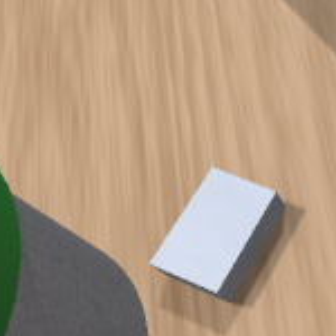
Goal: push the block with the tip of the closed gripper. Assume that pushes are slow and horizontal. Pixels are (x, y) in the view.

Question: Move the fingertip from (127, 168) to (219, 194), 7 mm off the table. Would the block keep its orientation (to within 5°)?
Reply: No.
